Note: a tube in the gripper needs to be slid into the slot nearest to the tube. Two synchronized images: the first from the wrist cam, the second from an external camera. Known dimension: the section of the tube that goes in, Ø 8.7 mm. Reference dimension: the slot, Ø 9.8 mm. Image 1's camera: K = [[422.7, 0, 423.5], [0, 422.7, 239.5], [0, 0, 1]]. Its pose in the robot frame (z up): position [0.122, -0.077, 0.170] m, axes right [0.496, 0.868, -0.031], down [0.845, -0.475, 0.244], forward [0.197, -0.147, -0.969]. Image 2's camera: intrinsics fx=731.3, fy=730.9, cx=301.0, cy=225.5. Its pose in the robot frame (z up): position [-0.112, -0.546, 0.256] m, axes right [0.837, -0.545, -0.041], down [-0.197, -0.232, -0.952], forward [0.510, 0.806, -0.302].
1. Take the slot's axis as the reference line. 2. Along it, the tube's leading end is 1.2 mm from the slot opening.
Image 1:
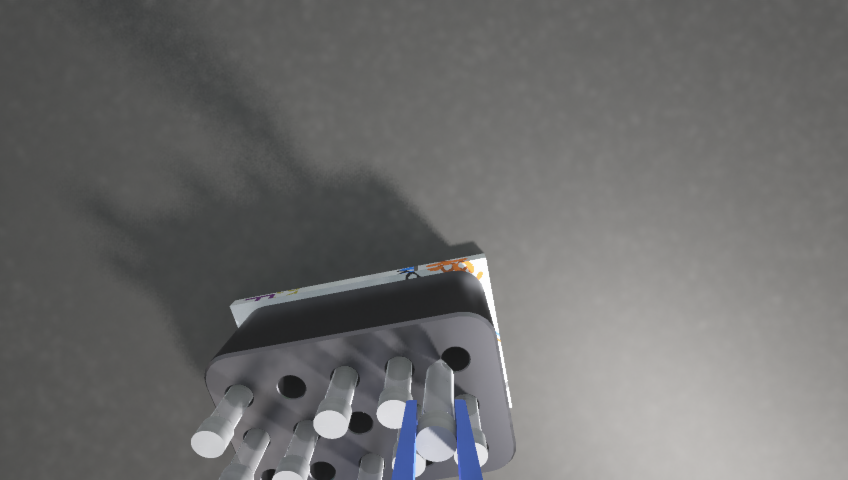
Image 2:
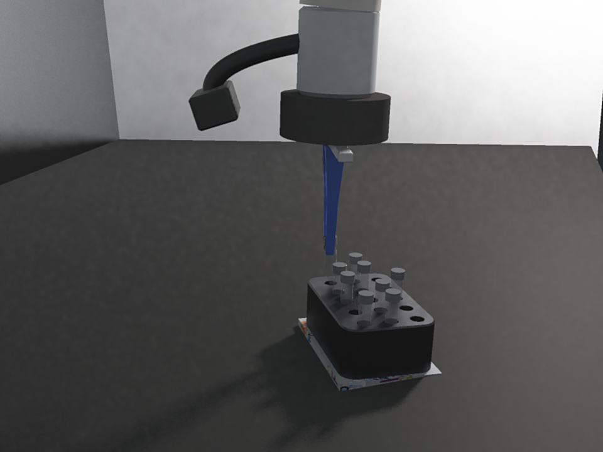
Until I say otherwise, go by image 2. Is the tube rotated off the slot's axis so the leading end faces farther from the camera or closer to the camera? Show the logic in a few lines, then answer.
If it were straight, the tube would be seen about 69° from end-on
It's seen about 66° from end-on
Its tail end leans 69 - 66 = 3° closer to the camera, so its leading end points farther from the camera
=> Farther
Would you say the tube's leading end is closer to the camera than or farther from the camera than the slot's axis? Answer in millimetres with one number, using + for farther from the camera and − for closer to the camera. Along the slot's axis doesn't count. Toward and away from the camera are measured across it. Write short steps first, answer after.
Image 2: leading end at [331, 283], slot at [330, 282]
Image 1: leading end at [440, 362], slot at [455, 359]
Let g be the gap along the axis, d the offset away from image 2's camera, and s the offset to the right in image 2
s ≈ 0.8 mm
In image 2 it looks -0.7 mm out along the axis: 0.93 g + 0.36 d = -0.7
In image 1 it looks -5.1 mm across the axis (right is positive): 0.98 d - 0.21 s = -5.1
Solving: g = 1.2 mm, d = -5.0 mm
=> -5.0
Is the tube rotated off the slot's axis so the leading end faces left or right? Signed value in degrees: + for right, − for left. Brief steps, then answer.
Leading end at [331, 283]
20 mm back along its center line: [330, 259]
If it were straight, that would be at [332, 259]
The difference has a component of 1.9 px left
At about 1.31 px/mm, that's 1.9 / 1.31 = 1.5 mm
Its tail end leans asin(1.5 / 20) = 4° that way, so its leading end points right
=> +4
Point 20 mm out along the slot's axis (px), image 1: [459, 399]
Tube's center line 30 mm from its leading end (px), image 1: [437, 419]
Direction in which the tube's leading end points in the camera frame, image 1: [0.07, -0.24, 0.97]
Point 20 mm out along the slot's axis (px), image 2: [331, 258]
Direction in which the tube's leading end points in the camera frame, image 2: [0.04, 0.94, 0.34]
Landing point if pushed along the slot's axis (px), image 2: [331, 285]
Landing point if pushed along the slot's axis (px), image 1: [440, 360]
